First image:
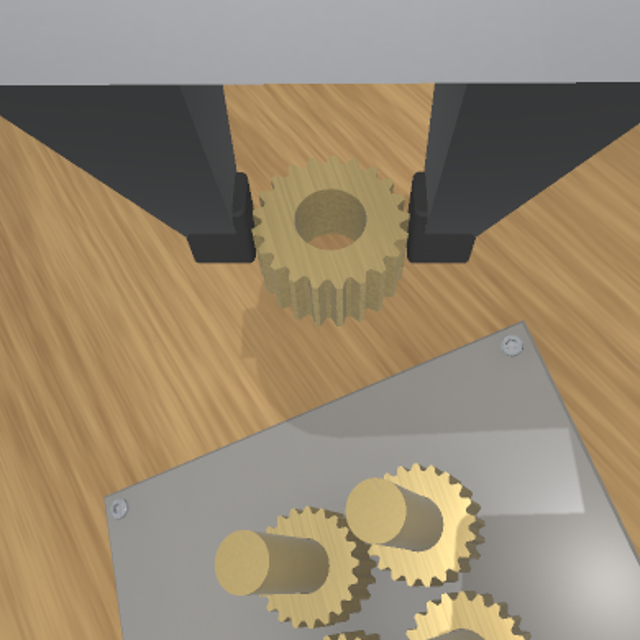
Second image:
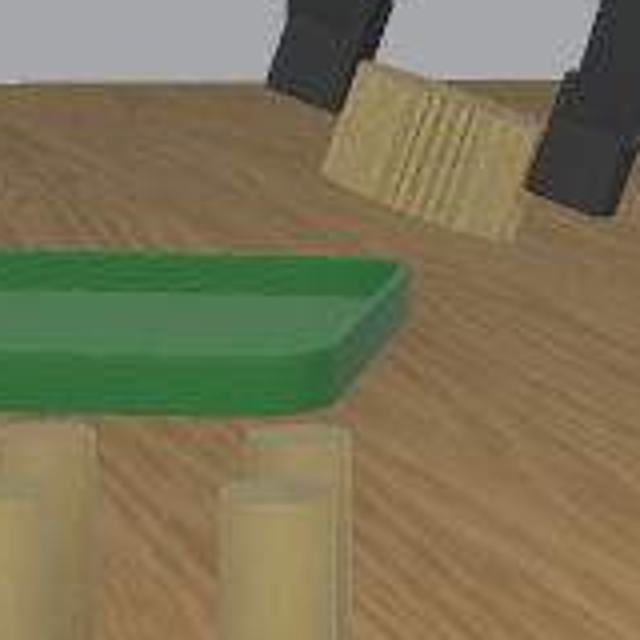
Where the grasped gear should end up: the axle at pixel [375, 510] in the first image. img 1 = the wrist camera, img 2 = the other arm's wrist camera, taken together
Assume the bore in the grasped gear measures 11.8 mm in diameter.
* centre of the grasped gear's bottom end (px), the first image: [331, 261]
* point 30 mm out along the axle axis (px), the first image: [317, 492]
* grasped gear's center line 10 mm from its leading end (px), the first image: [330, 232]
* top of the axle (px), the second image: [299, 434]
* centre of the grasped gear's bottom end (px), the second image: [418, 203]
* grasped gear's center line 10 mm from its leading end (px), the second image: [445, 128]
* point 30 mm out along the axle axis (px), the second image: [300, 158]
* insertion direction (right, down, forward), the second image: [-0.01, 1.00, 0.07]
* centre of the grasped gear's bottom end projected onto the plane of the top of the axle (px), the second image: [417, 372]
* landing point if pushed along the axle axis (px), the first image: [366, 301]
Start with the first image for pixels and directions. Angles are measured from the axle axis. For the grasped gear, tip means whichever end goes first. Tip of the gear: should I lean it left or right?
Right.
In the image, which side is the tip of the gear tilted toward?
Left
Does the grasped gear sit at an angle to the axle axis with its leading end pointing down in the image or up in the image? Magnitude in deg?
down, 5°
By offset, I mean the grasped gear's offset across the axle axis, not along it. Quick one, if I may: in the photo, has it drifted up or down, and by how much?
Up, 40.8 mm
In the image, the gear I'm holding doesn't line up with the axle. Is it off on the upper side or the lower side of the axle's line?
upper
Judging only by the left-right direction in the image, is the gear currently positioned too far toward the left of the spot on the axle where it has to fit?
Yes
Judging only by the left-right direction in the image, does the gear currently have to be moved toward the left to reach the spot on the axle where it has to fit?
No
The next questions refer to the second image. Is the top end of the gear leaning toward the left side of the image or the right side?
Right side
